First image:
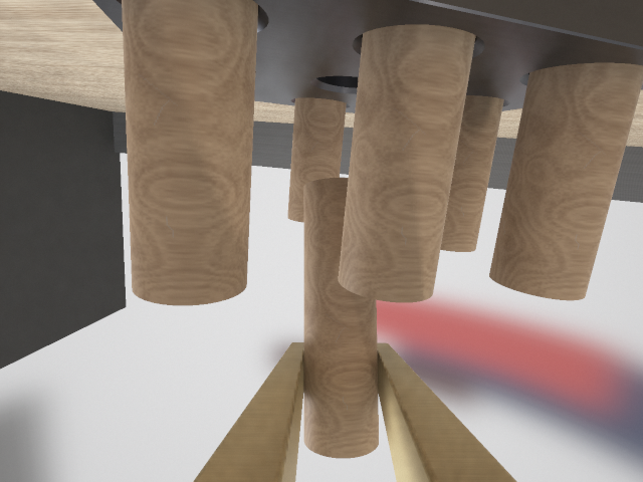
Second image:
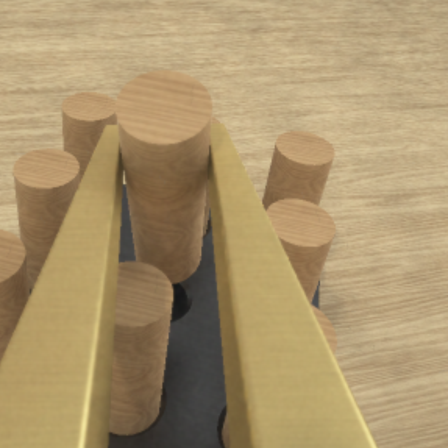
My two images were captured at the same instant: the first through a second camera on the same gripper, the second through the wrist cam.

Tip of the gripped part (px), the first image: [338, 186]
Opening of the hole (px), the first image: [351, 86]
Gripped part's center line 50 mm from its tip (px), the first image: [340, 320]
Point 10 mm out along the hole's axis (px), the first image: [348, 113]
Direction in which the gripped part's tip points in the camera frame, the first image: [0.00, -1.00, 0.09]
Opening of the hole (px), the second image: [158, 295]
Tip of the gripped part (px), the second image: [168, 253]
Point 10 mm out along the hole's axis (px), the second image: [160, 280]
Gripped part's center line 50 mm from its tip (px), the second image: [166, 186]
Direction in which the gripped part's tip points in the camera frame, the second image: [0.02, 0.59, 0.81]
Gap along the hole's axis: 38 mm
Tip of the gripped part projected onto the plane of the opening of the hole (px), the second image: [161, 312]
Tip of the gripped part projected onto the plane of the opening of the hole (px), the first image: [349, 80]
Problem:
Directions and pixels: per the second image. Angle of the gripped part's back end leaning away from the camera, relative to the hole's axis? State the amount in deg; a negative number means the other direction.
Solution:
-19
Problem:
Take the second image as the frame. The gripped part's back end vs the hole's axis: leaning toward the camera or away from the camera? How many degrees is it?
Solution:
Toward, 19 degrees
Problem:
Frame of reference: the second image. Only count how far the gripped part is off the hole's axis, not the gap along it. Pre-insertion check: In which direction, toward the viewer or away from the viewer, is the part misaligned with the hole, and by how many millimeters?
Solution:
Toward the viewer, 9 mm
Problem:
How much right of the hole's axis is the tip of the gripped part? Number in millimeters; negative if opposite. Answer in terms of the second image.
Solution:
2
